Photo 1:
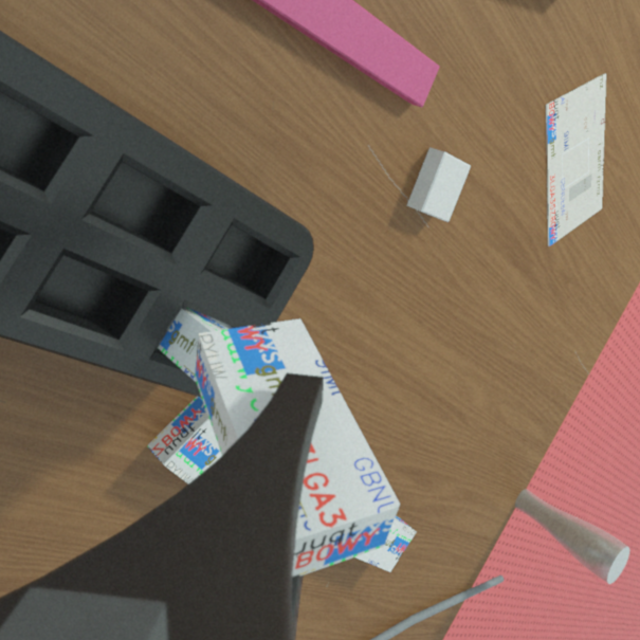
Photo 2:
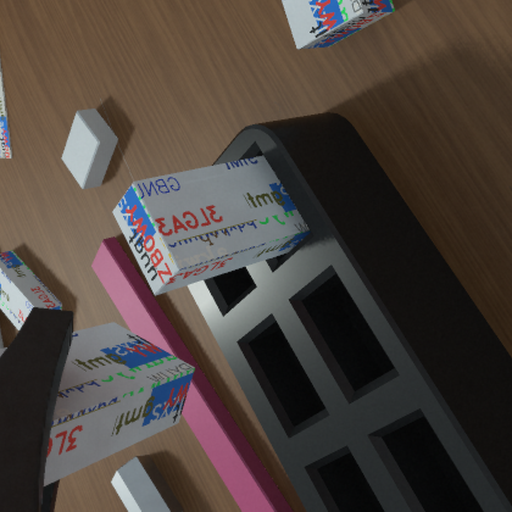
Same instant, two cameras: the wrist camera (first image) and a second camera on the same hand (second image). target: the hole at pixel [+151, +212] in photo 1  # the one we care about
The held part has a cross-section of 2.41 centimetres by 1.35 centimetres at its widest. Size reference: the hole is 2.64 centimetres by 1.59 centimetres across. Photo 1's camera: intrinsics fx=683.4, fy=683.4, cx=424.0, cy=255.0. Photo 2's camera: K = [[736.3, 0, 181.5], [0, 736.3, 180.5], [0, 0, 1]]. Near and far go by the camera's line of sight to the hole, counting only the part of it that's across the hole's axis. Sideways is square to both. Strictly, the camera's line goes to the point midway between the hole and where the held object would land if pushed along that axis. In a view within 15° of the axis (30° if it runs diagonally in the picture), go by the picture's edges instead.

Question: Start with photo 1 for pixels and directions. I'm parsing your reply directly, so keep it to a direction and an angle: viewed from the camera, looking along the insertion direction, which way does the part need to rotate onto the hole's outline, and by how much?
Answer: clockwise 36°
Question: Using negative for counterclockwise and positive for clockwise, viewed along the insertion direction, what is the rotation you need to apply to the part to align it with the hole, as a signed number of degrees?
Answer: +36°
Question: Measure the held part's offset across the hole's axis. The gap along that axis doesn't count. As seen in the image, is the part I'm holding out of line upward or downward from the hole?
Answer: downward
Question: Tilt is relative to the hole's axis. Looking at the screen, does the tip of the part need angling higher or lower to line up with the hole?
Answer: Lower
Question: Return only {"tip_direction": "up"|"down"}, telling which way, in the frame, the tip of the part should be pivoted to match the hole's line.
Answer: {"tip_direction": "down"}
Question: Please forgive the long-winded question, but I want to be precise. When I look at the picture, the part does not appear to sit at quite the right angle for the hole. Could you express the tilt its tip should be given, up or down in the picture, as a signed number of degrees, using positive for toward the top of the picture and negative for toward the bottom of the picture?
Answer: -20°
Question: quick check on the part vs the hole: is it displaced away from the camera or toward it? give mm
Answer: away from the camera, 14.1 mm
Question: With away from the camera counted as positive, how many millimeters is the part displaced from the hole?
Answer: 14.1 mm
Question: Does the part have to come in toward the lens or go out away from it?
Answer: in
